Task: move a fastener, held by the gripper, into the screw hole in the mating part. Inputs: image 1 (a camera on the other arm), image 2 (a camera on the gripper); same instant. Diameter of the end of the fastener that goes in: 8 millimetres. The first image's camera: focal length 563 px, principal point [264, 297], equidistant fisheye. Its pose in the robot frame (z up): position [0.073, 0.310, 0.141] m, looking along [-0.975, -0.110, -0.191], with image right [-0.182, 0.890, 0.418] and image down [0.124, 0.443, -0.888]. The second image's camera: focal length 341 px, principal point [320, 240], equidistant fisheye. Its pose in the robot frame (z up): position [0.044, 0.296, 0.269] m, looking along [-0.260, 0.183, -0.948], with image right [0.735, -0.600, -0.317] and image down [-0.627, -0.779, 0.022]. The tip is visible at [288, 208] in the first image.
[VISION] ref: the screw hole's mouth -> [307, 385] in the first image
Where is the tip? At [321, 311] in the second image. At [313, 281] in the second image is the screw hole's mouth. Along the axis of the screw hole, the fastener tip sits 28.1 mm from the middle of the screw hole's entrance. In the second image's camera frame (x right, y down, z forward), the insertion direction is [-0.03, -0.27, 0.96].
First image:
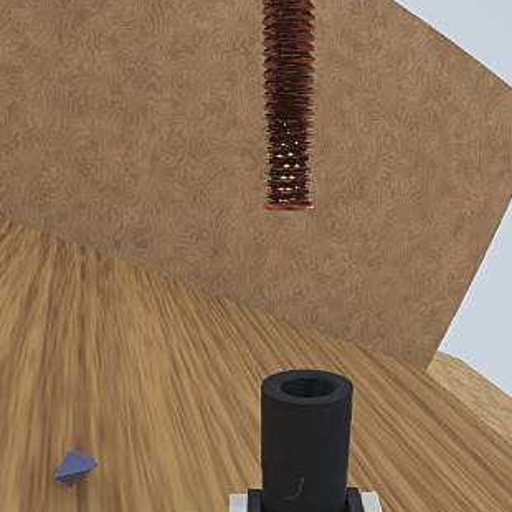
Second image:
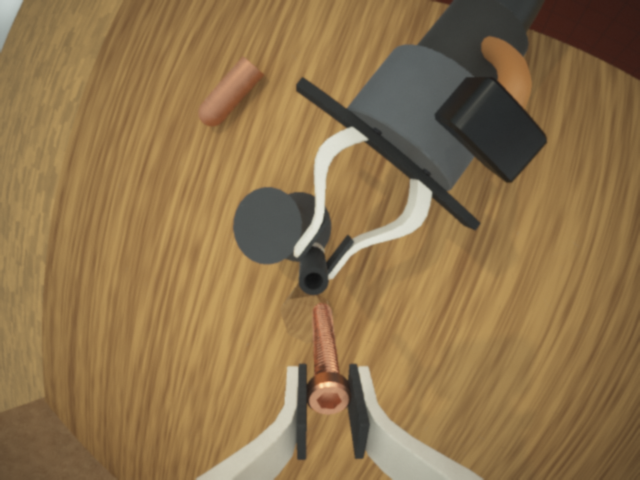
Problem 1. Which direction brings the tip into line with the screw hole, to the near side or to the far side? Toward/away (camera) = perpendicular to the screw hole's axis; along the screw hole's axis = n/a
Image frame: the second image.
near side
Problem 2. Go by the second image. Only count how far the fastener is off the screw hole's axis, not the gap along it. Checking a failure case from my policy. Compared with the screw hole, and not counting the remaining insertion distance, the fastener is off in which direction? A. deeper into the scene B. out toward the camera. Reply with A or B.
A
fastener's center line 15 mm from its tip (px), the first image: [288, 107]
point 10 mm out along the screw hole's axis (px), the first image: [308, 325]
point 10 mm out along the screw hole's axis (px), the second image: [313, 289]
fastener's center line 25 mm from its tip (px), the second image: [324, 344]
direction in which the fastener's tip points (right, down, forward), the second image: [-0.03, -0.27, 0.96]
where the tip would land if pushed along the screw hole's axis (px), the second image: [319, 284]
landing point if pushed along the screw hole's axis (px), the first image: [286, 386]
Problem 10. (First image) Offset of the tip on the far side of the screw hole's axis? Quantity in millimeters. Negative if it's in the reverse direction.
-0.7
